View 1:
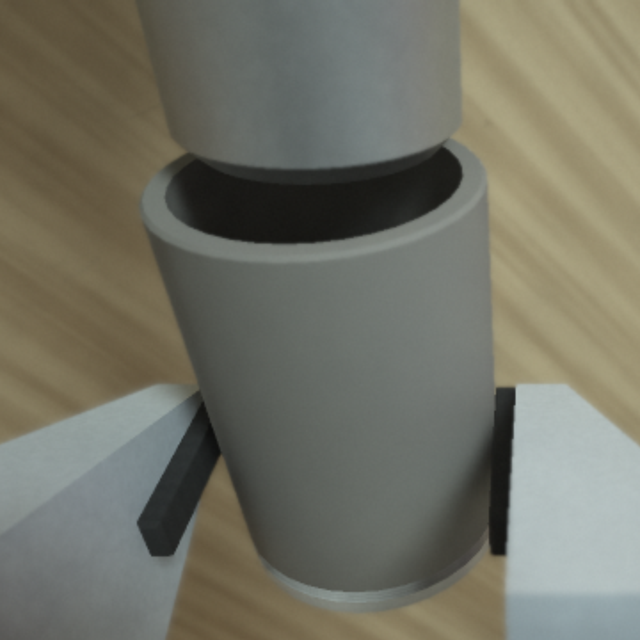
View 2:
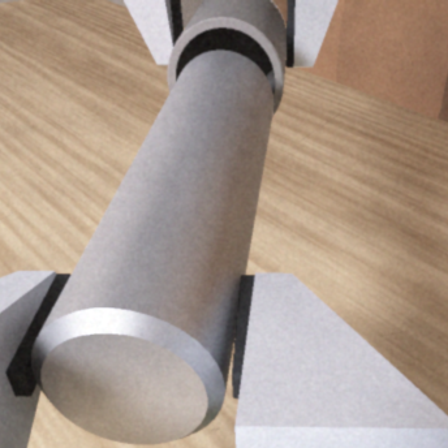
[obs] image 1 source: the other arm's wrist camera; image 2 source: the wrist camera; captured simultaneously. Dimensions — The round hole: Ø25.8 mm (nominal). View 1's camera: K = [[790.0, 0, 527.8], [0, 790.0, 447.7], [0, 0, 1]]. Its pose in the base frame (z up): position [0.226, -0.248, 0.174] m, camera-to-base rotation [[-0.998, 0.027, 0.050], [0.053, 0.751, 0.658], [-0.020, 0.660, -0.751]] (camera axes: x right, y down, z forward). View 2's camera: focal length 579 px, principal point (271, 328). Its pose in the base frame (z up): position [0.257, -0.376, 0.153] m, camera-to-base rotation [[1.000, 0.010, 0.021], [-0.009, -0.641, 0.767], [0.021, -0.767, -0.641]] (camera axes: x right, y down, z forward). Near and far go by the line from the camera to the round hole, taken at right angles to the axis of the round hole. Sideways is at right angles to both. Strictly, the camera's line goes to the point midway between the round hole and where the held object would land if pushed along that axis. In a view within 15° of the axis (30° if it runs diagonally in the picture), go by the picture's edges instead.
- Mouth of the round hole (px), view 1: (317, 177)
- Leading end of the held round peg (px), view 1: (323, 140)
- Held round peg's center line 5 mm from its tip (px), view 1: (315, 82)
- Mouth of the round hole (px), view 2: (225, 82)
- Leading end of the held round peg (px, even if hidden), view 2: (225, 100)
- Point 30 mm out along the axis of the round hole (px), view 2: (211, 125)
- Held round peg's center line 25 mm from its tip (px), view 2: (211, 141)
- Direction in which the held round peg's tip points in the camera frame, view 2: [0.07, -0.67, 0.74]
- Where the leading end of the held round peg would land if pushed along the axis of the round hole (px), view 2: (226, 97)
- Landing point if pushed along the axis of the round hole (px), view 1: (326, 160)

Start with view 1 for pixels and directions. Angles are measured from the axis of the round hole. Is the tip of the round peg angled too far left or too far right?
Too far left

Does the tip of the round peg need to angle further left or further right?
Further right

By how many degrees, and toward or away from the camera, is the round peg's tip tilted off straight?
2 degrees, toward the camera.

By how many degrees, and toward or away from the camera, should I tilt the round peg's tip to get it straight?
2 degrees, away from the camera.

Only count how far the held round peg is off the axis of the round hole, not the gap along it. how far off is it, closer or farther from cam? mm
farther, 3.7 mm

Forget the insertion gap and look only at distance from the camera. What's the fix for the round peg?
Move it toward the camera.

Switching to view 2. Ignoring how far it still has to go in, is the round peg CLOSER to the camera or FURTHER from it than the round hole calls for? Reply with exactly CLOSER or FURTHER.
FURTHER

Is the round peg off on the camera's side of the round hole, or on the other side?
the other side

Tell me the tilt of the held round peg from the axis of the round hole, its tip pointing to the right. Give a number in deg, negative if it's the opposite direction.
1

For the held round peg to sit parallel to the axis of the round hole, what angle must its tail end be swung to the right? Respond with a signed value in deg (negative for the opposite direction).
1
